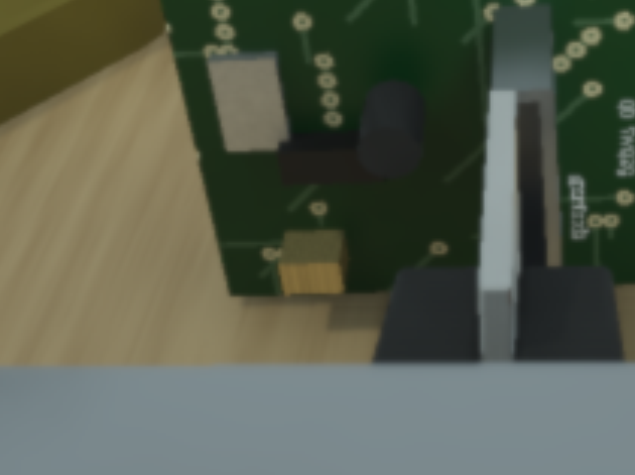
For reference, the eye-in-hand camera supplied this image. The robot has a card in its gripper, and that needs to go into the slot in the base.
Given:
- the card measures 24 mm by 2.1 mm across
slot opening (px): [529, 214]
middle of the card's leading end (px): [506, 214]
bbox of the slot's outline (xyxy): [505, 101, 550, 315]
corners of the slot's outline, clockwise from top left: [505, 103], [539, 101], [550, 314], [519, 315]
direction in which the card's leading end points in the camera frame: [0.05, -0.45, 0.89]
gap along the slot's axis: 0.0024 m
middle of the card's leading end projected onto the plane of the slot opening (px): [506, 197]
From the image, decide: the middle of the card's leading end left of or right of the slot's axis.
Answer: left
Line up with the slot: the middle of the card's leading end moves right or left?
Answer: right
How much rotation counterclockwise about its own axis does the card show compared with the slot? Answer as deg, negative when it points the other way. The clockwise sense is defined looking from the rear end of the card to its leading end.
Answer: -1.6
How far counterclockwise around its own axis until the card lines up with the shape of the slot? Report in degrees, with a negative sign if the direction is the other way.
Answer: 1.6
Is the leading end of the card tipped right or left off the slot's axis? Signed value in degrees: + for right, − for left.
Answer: 0.2
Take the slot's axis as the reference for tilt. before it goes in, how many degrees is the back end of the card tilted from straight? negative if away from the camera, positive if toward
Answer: +10.9°
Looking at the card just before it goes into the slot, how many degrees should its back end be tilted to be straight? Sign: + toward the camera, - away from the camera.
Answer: -10.9°
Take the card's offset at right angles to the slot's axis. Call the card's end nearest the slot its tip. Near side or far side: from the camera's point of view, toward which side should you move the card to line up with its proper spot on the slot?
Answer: Far side
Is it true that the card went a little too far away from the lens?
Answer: No
